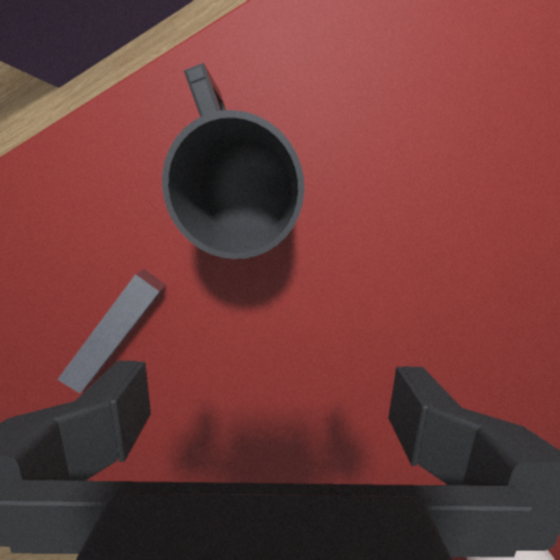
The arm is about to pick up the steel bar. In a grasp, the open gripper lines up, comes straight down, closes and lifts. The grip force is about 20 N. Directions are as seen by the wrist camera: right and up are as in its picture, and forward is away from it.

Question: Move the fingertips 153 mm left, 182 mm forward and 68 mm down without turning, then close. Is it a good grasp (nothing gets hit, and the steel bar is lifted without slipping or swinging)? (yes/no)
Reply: no

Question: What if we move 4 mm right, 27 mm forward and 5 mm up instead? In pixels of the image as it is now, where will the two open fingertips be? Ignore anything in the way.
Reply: (181, 358) and (379, 362)

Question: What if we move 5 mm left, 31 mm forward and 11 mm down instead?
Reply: (166, 387) and (359, 391)

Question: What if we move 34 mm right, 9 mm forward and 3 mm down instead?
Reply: (240, 387) and (465, 392)

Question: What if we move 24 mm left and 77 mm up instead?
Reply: (85, 188) and (329, 195)
